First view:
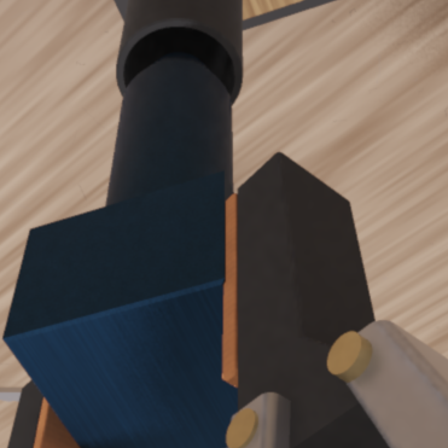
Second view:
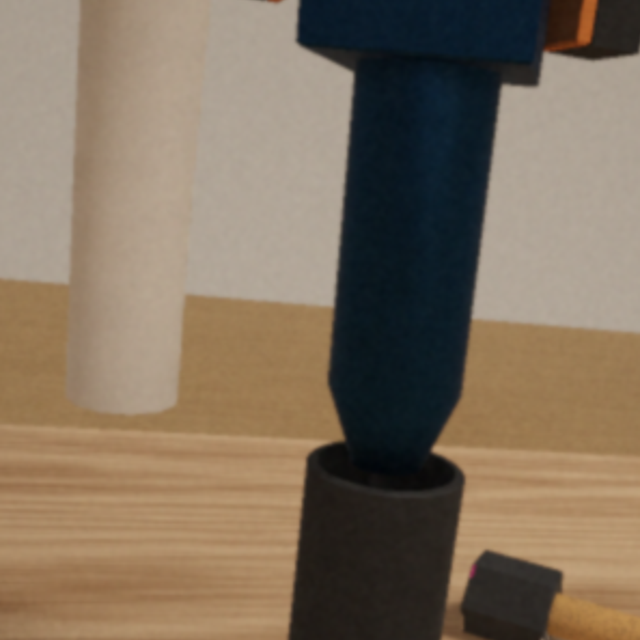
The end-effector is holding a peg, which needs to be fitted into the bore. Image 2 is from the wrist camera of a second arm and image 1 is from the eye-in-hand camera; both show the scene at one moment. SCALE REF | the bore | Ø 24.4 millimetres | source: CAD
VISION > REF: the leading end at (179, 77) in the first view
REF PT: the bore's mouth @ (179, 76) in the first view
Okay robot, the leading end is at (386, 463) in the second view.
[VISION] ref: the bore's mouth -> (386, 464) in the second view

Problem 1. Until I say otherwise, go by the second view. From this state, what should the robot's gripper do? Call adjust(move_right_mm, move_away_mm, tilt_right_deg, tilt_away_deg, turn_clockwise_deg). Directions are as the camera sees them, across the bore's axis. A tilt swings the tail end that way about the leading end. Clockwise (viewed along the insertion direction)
adjust(0.0, -0.1, 1, 1, 0)
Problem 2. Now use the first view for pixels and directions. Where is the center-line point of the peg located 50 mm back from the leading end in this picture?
(169, 218)
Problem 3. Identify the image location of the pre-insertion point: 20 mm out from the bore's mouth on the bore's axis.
(174, 128)
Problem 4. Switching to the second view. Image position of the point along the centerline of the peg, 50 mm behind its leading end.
(418, 167)
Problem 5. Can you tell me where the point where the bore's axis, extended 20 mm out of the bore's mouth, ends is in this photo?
(400, 352)
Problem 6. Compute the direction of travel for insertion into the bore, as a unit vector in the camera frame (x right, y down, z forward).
[-0.12, 0.96, 0.25]
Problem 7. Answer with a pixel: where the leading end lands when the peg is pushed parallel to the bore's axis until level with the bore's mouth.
(386, 464)
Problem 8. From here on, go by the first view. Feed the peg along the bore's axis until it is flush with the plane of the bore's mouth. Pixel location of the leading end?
(179, 77)
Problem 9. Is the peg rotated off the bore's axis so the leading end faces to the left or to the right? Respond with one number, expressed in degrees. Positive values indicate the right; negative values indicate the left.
0
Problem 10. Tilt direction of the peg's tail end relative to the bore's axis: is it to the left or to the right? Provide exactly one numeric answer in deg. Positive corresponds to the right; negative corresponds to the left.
0
